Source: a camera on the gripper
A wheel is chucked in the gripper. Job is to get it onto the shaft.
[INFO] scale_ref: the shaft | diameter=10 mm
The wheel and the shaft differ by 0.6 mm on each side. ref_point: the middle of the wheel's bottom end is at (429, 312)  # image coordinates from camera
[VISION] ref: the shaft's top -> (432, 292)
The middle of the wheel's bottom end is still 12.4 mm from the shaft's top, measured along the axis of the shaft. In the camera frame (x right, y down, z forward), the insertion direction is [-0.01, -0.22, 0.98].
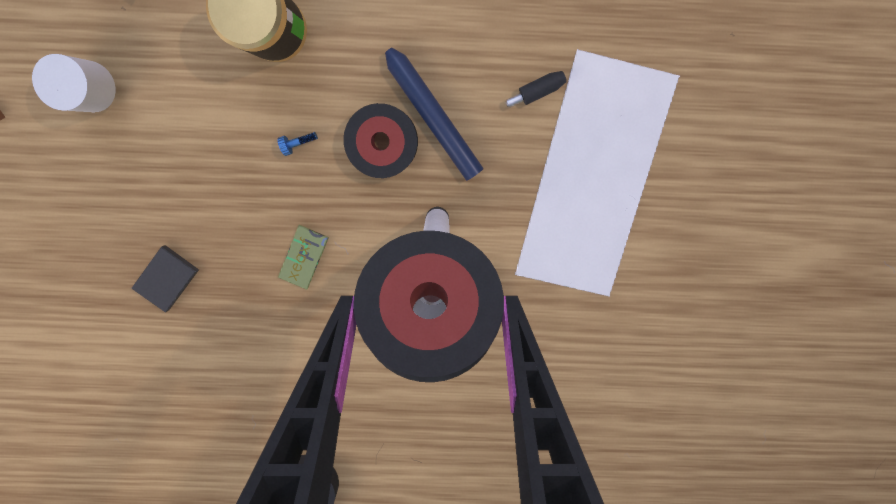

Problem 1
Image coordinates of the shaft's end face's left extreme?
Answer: (422, 292)
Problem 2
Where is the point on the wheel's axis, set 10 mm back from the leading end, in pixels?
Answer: (429, 304)
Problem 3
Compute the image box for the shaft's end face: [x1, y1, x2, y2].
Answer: [422, 283, 442, 302]
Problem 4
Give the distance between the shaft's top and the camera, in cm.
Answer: 18.2 cm
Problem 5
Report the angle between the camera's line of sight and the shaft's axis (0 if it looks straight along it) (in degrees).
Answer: 17.0
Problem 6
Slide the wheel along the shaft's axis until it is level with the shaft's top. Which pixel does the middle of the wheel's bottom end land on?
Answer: (430, 300)
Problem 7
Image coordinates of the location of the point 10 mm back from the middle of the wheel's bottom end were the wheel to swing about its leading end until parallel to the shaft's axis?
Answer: (429, 323)
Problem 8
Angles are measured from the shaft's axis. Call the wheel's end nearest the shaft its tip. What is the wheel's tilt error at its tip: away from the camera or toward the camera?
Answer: The tip is off by 32.0° away from the camera.
